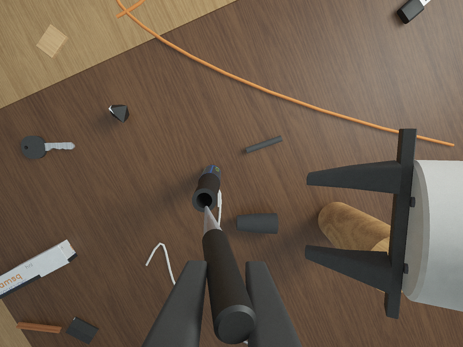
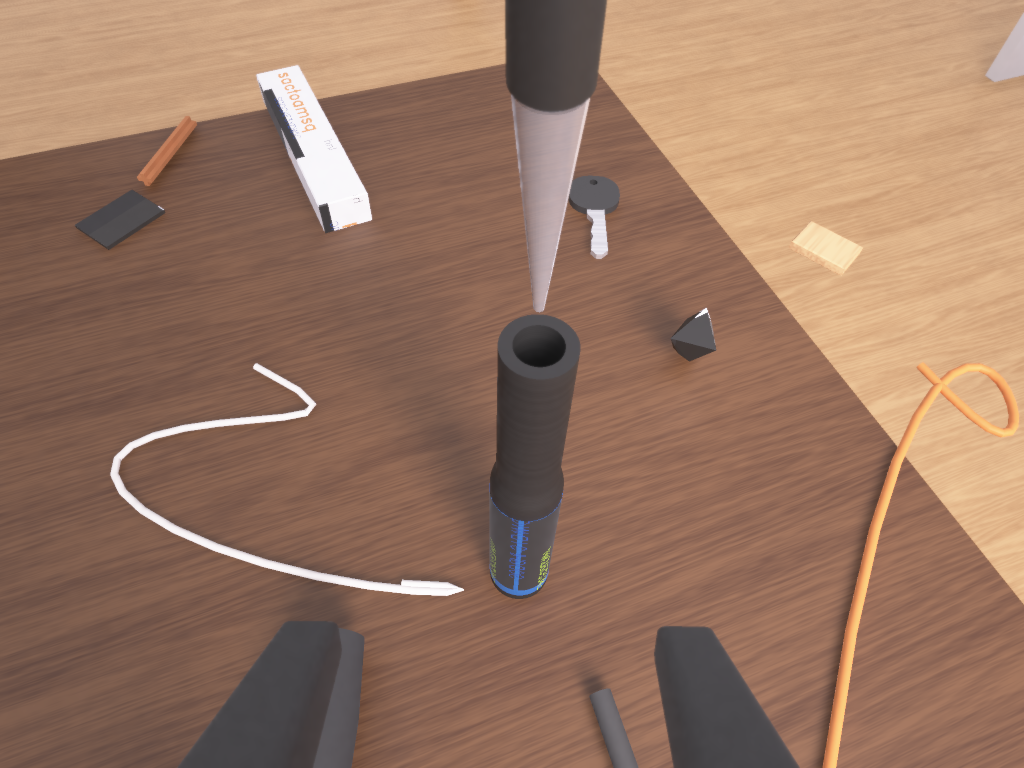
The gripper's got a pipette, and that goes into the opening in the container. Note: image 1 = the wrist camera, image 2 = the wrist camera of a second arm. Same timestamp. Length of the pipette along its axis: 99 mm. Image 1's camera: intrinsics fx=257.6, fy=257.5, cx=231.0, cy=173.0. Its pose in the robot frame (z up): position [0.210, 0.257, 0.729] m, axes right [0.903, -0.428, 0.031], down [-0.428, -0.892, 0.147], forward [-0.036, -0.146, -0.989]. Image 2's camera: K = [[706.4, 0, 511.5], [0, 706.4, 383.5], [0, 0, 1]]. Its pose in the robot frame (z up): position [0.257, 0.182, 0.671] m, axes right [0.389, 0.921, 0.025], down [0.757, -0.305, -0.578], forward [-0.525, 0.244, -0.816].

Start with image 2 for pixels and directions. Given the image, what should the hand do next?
Swing the pipette's back end 8.0° farther from the camera, pivoting on its tip. Shift the pipette 0.7 mm right and 2.4 mm farther from the camera. Then push it straight in.
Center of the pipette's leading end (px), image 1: [206, 207]
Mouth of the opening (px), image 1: [204, 200]
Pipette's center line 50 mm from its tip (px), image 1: [215, 241]
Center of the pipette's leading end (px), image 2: [538, 307]
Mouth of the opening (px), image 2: [539, 345]
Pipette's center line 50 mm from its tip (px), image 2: [551, 71]
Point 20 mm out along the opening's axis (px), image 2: [545, 274]
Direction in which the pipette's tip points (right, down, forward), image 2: [0.00, 0.46, 0.89]
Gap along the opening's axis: 14.0 mm
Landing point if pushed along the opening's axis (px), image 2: [534, 354]
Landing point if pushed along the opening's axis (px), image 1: [207, 201]
